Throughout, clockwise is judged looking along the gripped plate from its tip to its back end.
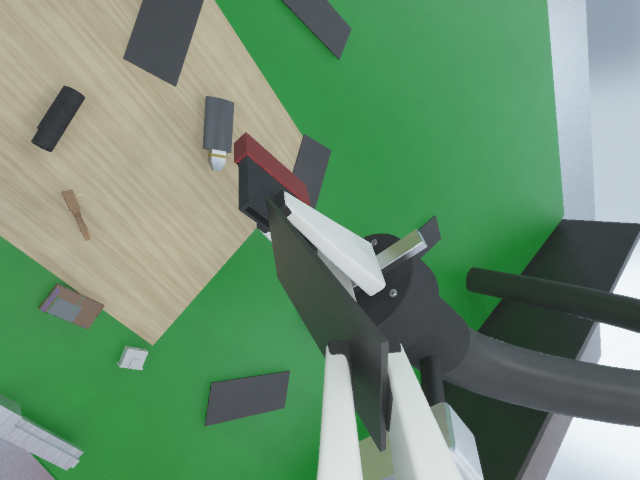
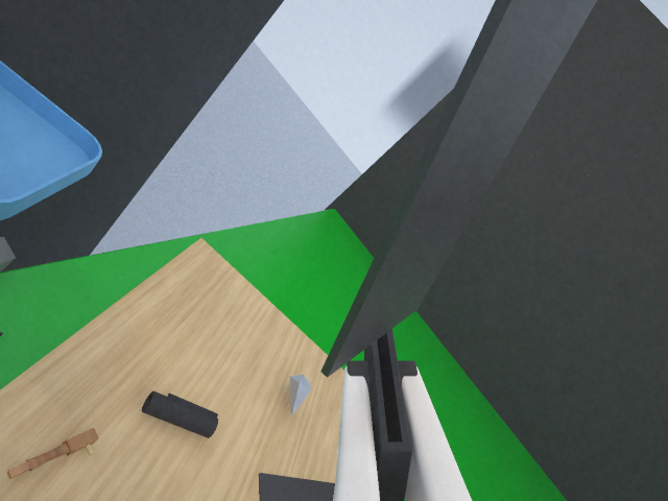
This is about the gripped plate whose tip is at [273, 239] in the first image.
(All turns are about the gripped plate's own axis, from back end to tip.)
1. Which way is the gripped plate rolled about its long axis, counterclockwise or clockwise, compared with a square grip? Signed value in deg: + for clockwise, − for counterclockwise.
3
